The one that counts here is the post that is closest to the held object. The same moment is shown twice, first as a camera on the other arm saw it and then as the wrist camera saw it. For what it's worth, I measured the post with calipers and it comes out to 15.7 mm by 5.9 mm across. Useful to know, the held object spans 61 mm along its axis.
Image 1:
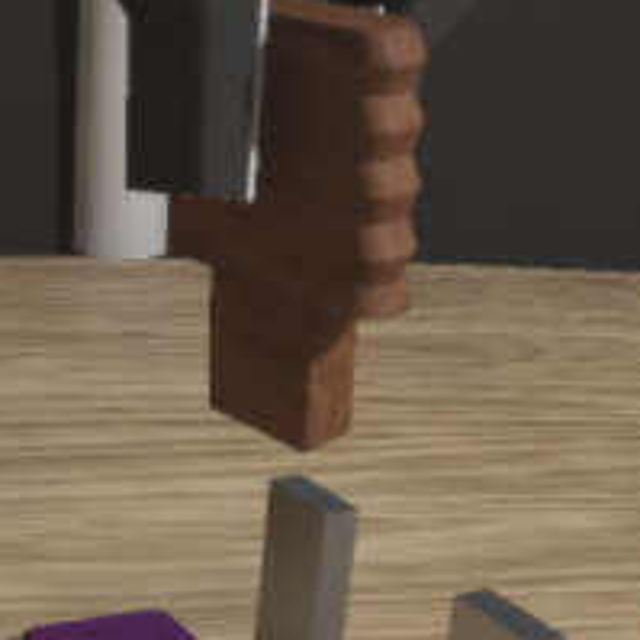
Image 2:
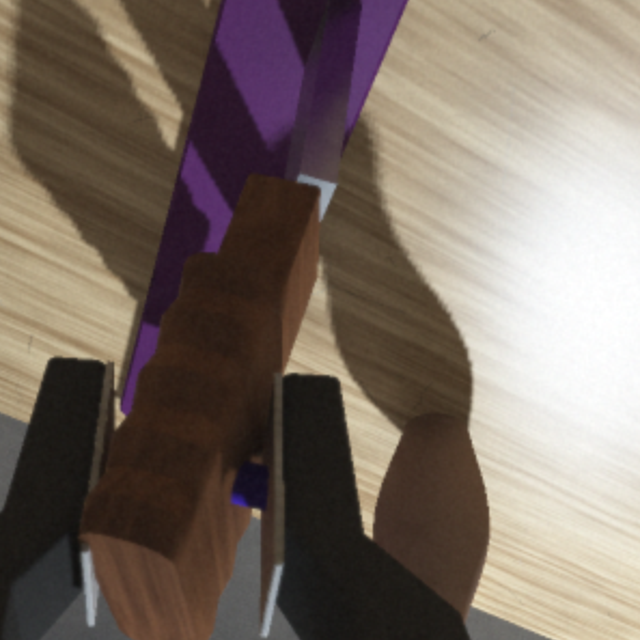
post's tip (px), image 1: [313, 493]
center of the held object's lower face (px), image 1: [278, 419]
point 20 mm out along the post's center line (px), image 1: [325, 361]
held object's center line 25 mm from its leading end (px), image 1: [284, 260]
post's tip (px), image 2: [303, 215]
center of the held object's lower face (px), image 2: [285, 226]
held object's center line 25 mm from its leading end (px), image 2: [234, 364]
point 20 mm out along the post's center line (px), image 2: [287, 310]
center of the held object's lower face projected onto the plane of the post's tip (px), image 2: [293, 181]
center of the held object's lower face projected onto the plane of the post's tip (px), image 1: [273, 482]
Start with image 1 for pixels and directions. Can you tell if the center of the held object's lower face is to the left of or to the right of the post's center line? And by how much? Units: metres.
0.0062 m left
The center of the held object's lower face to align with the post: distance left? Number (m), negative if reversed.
-0.0062
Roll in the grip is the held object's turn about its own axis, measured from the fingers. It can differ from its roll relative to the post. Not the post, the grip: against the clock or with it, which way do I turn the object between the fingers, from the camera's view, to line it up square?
with
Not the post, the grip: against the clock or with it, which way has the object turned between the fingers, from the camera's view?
against
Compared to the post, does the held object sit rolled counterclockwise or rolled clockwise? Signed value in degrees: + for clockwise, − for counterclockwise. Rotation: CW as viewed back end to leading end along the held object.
-15
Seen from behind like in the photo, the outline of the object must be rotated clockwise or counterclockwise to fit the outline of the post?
clockwise
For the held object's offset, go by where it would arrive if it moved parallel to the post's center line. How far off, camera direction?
3.1 mm too far from the camera.
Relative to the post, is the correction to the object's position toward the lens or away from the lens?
Toward the lens
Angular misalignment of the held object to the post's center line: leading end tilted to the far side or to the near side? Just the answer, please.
far side
